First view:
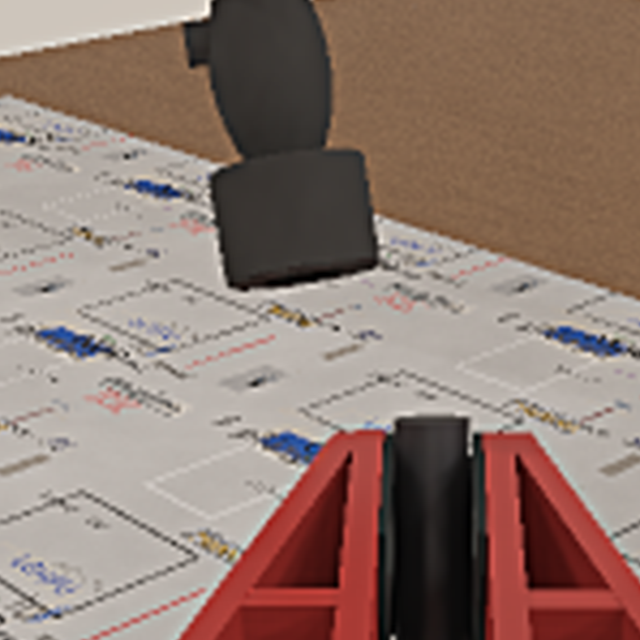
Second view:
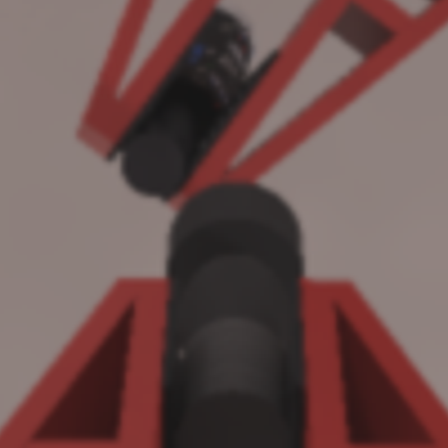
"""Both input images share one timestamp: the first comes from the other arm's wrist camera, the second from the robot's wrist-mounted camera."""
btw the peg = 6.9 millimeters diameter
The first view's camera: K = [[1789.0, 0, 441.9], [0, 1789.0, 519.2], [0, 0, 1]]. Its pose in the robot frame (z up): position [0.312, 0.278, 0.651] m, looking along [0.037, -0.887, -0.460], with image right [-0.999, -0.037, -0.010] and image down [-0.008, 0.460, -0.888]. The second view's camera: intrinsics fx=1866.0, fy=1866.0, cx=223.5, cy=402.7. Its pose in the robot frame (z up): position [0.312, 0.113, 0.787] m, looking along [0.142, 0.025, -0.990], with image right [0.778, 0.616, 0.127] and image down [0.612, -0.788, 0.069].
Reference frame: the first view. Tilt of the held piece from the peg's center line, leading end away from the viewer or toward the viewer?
toward
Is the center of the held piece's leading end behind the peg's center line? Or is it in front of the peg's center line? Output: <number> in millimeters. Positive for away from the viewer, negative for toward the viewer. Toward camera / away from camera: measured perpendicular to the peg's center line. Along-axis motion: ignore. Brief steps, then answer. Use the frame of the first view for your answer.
The first view: leading end at (304, 277), peg at (432, 419)
The second view: leading end at (235, 241), peg at (152, 165)
Let g be the gap along the axis, d the offset away from the first view's camera, and s the offset to the right in the first view
s ≈ -11.0 mm
In the first view it looks 12.3 mm out along the axis: 0.99 g + 0.11 d = 12.3
In the second view it looks 3.0 mm out along the axis: 0.21 g + 0.97 d - 0.12 s = 3.0
Solving: g = 12.5 mm, d = -1.0 mm
So: -1.0
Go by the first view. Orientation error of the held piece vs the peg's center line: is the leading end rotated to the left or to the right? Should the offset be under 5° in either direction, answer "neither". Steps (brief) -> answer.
Leading end at (304, 277)
20 mm back along its center line: (266, 47)
If it were straight, that would be at (300, 39)
The difference has a component of 35.2 px to the left
At about 11.73 px/mm, that's 35.2 / 11.73 = 3.0 mm
Its tail end leans asin(3.0 / 20) = 9° that way, so its leading end points to the right
So: right
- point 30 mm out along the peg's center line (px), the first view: (429, 71)
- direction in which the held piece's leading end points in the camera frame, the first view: [0.16, 0.99, 0.04]
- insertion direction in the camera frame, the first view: [0.01, 0.99, 0.17]
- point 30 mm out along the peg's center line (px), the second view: (120, 226)
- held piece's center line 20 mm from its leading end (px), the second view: (234, 331)
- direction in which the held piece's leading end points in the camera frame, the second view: [0.01, -0.49, 0.87]
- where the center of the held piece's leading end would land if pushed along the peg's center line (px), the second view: (241, 215)
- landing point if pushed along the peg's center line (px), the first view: (307, 421)
